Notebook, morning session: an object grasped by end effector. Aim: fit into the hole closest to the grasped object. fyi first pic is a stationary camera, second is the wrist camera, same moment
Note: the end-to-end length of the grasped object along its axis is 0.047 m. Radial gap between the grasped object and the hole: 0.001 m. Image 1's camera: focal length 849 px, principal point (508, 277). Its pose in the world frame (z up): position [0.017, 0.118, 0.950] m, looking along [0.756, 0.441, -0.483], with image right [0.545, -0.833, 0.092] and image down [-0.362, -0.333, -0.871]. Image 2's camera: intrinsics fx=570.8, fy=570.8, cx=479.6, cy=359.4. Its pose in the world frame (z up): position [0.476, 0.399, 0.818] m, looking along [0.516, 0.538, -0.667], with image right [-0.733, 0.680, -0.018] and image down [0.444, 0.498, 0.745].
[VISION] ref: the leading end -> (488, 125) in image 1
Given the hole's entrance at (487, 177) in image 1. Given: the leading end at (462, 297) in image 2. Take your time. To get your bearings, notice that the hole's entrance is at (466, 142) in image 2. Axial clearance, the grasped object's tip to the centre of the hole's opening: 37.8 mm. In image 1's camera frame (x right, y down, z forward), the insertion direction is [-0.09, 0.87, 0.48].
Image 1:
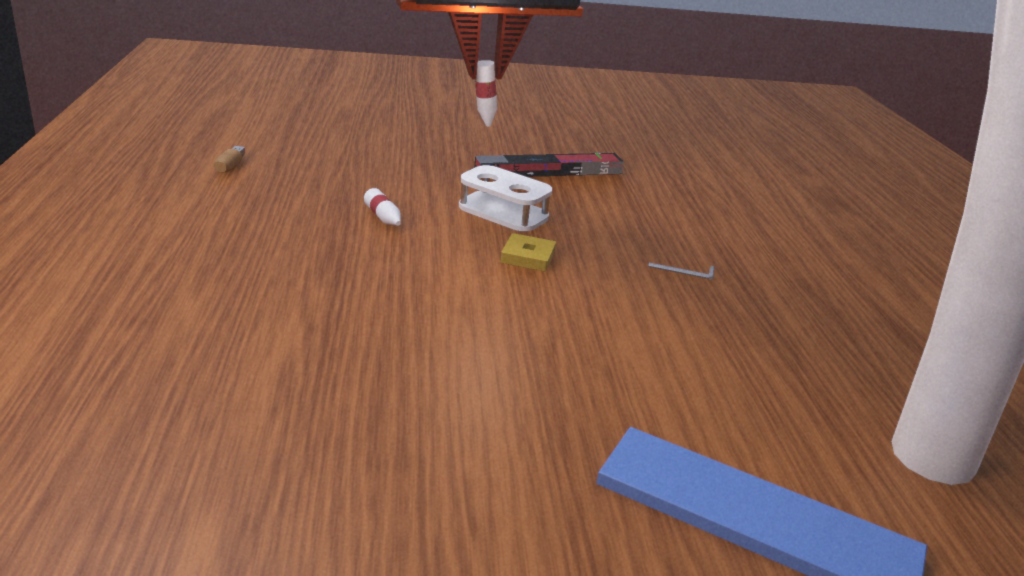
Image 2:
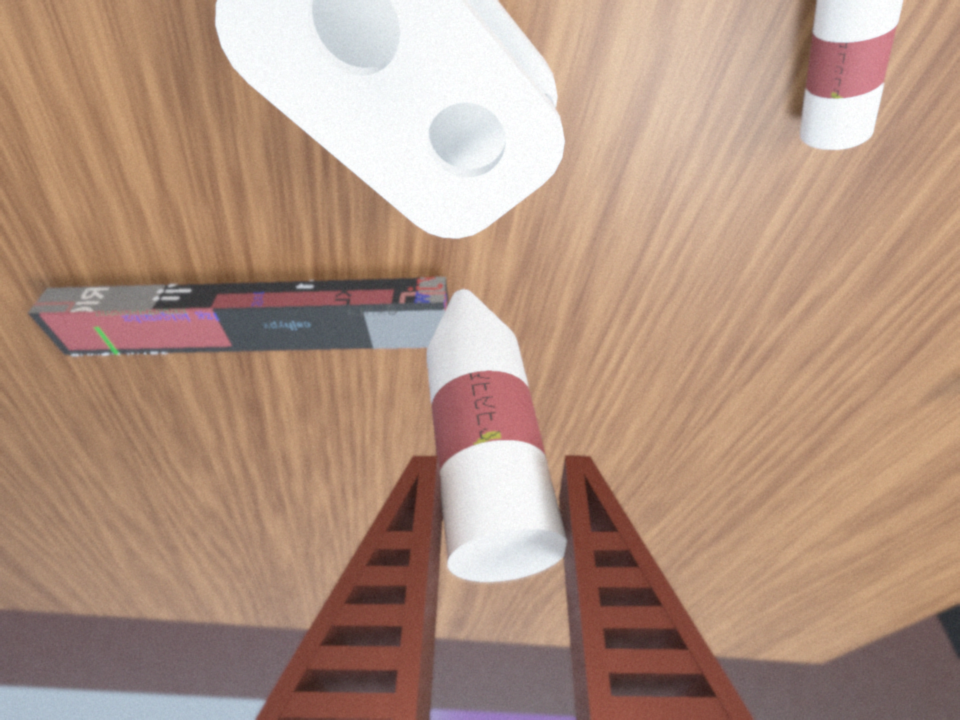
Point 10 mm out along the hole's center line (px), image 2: (464, 167)
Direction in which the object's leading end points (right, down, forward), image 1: [0.06, 0.85, 0.52]
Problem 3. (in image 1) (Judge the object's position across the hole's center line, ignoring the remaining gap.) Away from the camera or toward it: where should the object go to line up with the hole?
Toward it
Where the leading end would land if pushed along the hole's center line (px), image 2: (469, 180)
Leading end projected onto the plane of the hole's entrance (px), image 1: (484, 173)
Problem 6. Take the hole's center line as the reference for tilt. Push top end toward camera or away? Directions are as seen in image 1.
away
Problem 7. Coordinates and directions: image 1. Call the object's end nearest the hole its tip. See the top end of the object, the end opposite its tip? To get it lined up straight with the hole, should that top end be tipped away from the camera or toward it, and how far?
Away from the camera, 2 degrees.
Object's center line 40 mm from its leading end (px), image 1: (484, 72)
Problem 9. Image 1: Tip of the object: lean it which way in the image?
Left
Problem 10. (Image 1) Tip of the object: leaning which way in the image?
Right
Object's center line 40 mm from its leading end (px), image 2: (499, 506)
